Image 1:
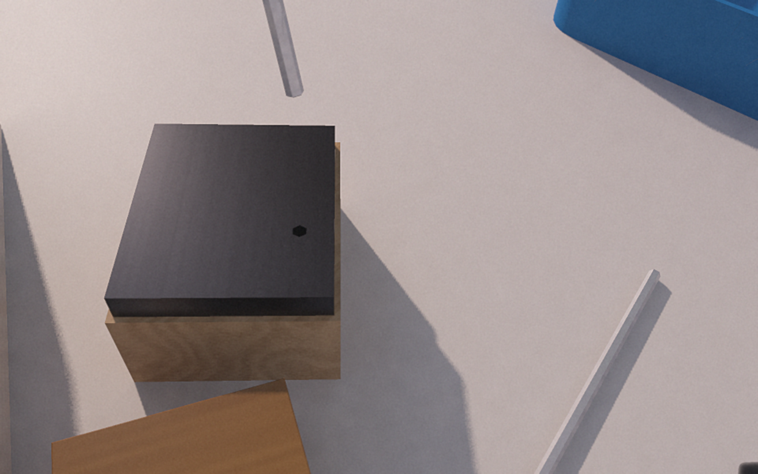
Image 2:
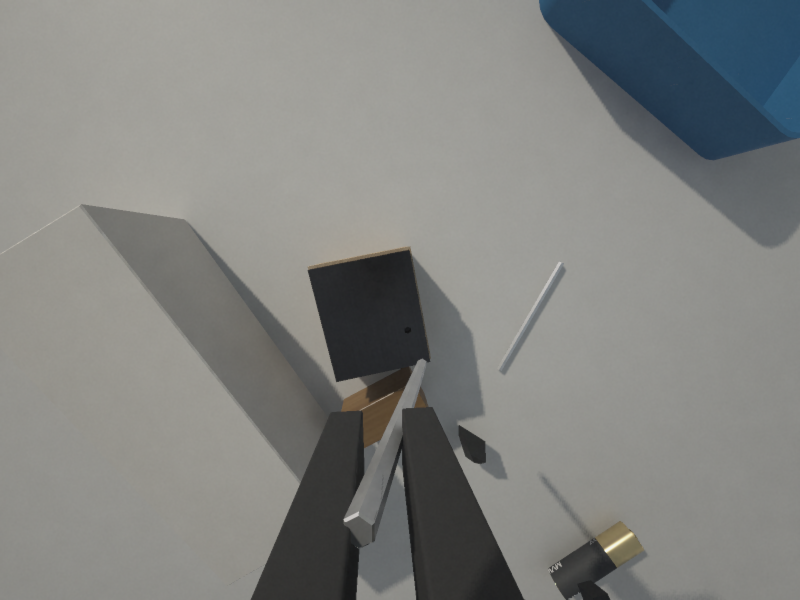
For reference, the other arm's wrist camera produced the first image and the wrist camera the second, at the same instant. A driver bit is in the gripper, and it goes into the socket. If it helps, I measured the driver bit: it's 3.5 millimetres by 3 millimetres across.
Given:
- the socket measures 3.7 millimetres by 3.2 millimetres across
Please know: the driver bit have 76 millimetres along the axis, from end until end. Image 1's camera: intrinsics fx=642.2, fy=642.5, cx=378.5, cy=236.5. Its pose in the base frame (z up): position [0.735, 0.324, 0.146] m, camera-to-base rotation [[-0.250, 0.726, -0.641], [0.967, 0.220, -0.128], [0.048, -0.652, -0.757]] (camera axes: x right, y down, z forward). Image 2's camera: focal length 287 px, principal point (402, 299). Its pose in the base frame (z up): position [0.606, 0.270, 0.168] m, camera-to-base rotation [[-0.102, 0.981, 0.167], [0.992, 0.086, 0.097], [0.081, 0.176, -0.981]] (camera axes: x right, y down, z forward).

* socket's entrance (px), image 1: (299, 231)
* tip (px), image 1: (295, 94)
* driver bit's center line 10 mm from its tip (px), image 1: (282, 41)
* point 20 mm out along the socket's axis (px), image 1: (295, 167)
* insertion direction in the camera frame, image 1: [-0.05, 0.65, 0.76]
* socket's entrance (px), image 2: (407, 330)
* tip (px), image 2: (422, 363)
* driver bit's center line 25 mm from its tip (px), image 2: (414, 382)
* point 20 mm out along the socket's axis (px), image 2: (412, 343)
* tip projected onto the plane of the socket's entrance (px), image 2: (410, 331)
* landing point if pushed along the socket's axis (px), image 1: (304, 234)

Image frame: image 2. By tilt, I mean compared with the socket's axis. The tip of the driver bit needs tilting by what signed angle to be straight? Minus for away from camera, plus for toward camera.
+15°

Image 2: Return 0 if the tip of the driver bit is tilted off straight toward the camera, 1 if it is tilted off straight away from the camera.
1

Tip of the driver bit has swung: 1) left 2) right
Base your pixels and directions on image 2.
2

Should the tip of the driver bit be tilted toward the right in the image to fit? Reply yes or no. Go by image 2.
no

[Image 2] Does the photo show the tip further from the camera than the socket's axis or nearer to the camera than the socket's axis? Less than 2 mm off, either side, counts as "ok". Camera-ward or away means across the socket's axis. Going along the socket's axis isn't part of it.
ok

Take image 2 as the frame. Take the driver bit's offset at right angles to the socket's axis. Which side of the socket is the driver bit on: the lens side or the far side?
the far side

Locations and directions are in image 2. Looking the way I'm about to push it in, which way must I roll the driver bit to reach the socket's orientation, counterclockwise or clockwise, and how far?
Counterclockwise, 11°.

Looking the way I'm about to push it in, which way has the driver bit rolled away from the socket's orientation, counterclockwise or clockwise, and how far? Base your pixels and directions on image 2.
Clockwise, 11°.

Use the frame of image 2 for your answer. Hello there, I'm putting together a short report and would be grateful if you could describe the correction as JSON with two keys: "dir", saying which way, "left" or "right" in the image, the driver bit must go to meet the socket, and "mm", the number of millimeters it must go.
{"dir": "left", "mm": 0.9}

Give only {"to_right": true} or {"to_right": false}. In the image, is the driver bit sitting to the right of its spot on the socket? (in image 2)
{"to_right": true}

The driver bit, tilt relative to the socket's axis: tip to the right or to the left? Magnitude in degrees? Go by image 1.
9 deg right

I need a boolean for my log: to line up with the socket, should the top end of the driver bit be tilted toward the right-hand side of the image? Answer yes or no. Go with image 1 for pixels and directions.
yes
